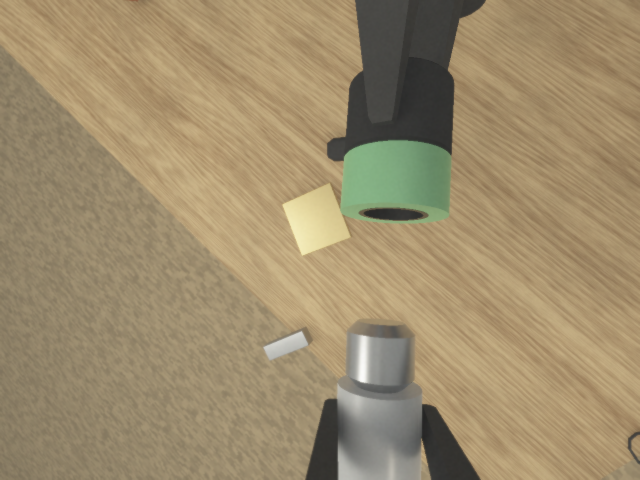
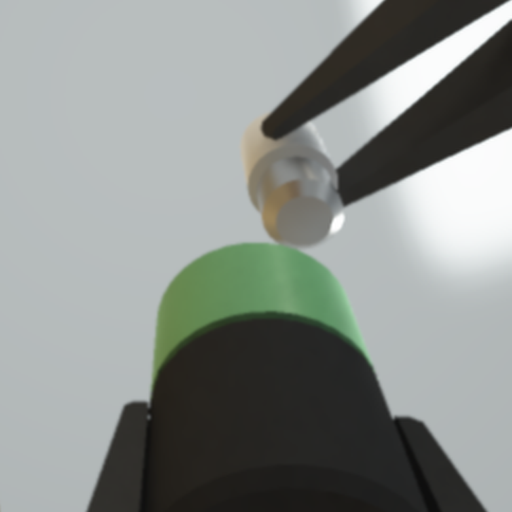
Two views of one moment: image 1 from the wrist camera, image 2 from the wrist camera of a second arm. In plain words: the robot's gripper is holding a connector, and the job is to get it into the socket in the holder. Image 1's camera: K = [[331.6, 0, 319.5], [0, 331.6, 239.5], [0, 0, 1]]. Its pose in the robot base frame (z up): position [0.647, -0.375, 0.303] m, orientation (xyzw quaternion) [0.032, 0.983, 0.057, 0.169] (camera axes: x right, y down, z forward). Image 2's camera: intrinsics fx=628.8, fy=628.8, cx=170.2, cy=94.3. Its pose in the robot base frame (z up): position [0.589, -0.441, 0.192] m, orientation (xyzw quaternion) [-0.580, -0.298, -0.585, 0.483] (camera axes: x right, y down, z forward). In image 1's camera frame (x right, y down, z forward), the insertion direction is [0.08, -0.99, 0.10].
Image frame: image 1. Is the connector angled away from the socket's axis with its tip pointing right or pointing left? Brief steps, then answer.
Tip at [380, 321]
30 mm back along its center line: [376, 460]
If it were straight, that would be at [372, 459]
The difference has a component of 4.4 px right
At about 4.66 px/mm, that's 4.4 / 4.66 = 0.9 mm
Its tail end leans asin(0.9 / 30) = 2° that way, so its tip points left
=> Left

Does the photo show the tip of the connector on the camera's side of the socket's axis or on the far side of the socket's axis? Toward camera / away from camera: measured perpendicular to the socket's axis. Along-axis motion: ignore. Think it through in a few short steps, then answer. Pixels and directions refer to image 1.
Image 1: tip at [380, 321], socket at [392, 214]
Image 2: tip at [304, 221], socket at [253, 327]
Let g be the gap along the axis, d the offset away from image 1's camera, and s the offset to the right in image 1
s ≈ -1.4 mm
In image 1 it looks 24.7 mm out along the axis: 0.98 g + 0.19 d = 24.7
In image 2 it looks 12.2 mm across the axis (right is positive): -0.99 d - 0.13 s = 12.2
Solving: g = 27.6 mm, d = -12.1 mm
=> Camera's side

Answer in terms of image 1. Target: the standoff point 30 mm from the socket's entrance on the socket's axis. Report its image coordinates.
[386, 326]

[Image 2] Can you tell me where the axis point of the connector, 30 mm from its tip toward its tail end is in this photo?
[281, 152]

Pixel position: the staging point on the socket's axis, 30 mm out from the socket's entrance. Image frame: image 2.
[239, 223]

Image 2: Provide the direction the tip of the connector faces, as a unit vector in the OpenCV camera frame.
[-0.02, 0.35, -0.94]

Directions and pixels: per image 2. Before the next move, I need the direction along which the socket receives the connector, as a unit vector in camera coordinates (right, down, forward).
[-0.03, 0.32, -0.95]

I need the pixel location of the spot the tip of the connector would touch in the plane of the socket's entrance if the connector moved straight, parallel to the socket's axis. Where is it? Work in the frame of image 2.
[336, 317]

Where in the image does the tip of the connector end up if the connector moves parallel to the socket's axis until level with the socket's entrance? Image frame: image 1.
[387, 204]

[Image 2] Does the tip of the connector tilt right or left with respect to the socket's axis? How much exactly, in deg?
0 deg
